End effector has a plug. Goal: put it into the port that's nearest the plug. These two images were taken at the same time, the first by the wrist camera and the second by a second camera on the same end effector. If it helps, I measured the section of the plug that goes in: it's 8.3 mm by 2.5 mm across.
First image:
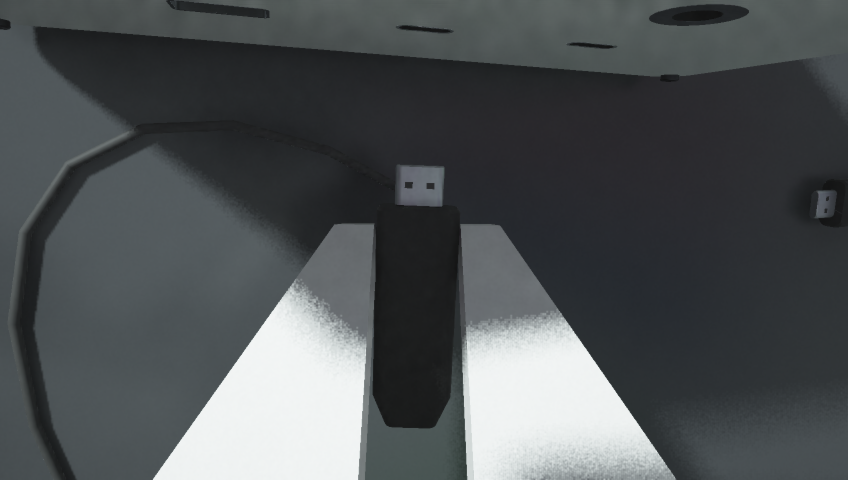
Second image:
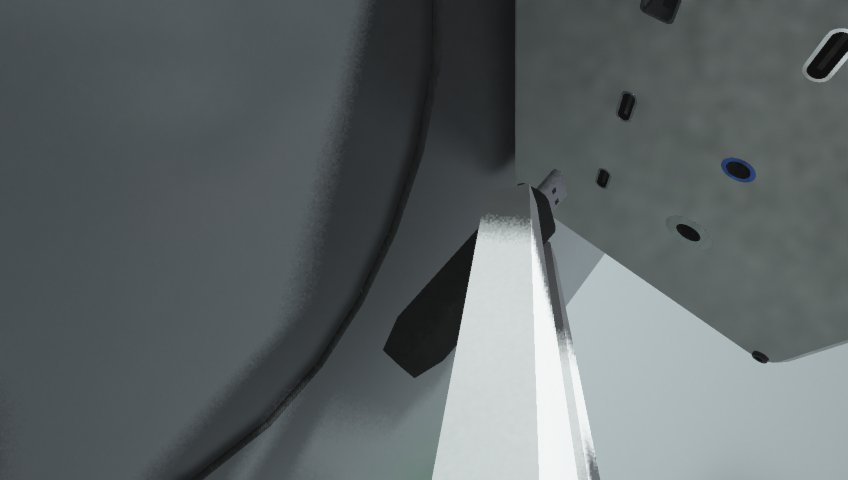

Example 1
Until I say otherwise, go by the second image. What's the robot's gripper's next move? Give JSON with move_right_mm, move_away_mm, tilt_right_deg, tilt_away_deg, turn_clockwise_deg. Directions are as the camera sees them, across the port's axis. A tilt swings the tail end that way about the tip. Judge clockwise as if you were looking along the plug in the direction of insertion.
{"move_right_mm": -0.1, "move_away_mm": 0.0, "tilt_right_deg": 0, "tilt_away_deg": 0, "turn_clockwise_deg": 15}
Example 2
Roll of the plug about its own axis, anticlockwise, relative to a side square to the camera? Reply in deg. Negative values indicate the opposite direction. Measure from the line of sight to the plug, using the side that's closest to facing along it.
30
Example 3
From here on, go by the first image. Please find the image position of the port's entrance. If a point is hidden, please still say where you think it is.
x=424, y=29
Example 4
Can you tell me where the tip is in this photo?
x=420, y=165
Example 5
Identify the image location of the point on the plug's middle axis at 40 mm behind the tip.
x=411, y=384
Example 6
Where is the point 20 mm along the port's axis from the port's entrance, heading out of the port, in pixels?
x=420, y=154
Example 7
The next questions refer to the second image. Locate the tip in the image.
x=560, y=181
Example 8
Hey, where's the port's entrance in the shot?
x=626, y=107
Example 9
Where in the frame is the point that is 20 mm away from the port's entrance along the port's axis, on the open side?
x=566, y=175
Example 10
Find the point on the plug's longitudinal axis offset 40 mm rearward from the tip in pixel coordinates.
x=426, y=333
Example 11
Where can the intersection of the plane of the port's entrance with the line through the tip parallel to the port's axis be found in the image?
x=626, y=107
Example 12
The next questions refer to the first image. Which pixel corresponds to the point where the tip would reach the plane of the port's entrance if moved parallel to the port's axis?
x=424, y=29
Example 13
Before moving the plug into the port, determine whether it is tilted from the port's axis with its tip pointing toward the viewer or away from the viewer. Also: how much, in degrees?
0°
